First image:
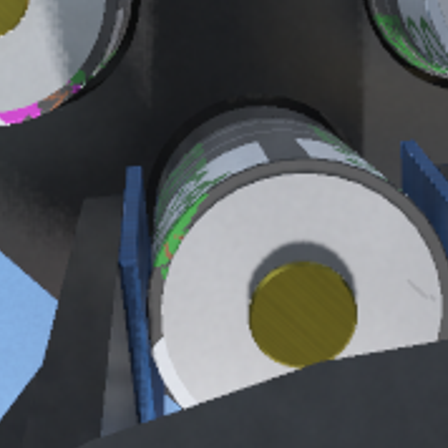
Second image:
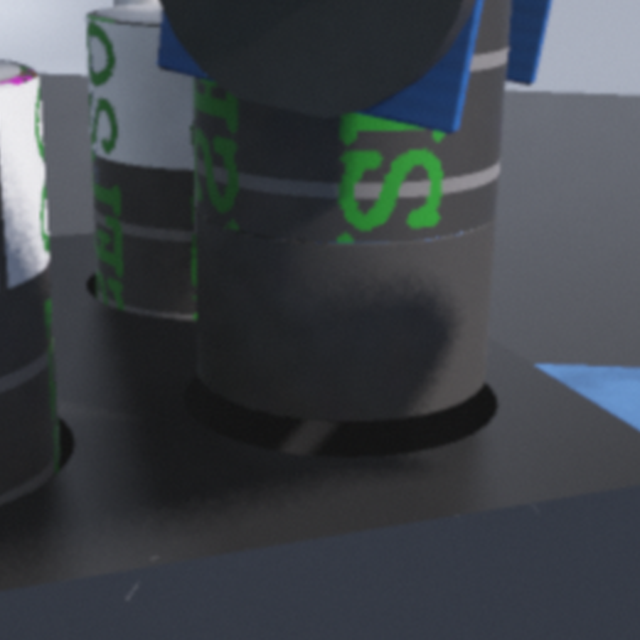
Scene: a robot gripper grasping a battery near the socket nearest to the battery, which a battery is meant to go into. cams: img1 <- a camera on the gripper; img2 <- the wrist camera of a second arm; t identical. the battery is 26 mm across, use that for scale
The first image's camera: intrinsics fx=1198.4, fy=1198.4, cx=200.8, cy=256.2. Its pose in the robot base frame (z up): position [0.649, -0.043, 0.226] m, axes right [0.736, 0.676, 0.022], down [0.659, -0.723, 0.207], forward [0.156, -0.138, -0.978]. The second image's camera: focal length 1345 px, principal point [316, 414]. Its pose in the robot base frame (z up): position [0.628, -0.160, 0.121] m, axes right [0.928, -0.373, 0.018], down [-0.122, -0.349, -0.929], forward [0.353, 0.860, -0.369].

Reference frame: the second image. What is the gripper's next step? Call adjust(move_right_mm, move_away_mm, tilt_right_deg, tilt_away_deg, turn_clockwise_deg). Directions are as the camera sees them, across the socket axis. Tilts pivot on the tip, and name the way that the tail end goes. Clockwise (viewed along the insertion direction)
adjust(0.0, -0.1, 0, 0, 0)

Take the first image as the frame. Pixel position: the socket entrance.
[258, 208]

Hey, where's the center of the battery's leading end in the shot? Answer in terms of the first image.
[260, 211]

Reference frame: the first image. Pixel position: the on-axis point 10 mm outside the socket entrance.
[264, 222]

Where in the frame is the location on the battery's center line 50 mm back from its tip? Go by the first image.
[301, 312]

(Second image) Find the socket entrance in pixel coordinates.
[340, 394]

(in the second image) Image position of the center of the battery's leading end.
[340, 371]

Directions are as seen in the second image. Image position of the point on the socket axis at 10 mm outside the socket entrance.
[343, 289]

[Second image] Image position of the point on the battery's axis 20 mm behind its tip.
[346, 150]

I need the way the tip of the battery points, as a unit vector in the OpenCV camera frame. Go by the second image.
[-0.02, 0.93, 0.37]

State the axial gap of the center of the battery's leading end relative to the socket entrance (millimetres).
2.2 mm

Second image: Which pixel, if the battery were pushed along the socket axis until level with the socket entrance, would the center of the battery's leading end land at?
[340, 394]

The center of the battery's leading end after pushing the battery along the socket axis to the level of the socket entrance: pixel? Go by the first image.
[258, 208]

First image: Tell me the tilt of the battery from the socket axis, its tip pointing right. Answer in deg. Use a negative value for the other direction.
0
